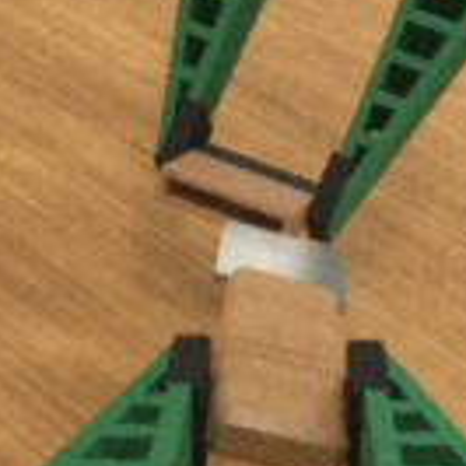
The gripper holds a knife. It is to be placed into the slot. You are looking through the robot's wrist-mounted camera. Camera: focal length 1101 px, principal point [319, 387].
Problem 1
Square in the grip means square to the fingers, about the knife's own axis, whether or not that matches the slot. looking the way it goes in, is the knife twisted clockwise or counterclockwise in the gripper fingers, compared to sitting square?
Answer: clockwise
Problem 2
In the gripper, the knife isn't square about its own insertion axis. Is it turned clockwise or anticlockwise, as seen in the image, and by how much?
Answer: clockwise, 13°
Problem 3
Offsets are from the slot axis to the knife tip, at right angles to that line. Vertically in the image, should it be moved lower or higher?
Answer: Higher
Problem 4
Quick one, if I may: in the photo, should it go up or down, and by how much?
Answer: Up, 5.2 mm
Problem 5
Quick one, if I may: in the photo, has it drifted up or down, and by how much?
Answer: Down, 5.2 mm
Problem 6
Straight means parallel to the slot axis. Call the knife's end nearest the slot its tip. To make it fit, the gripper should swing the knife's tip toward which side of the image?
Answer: Right
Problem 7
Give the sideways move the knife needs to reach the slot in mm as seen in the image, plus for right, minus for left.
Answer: -15.1 mm
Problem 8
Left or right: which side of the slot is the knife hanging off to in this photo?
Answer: right
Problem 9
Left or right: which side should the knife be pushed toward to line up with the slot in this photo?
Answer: left
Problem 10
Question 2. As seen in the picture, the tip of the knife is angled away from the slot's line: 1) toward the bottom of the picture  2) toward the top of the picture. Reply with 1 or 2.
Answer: 2
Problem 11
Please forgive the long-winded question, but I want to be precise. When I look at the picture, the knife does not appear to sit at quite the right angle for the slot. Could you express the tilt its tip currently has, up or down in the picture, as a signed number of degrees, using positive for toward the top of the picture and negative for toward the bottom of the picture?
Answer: +5°
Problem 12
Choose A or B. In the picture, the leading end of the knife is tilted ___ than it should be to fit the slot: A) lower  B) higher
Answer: B
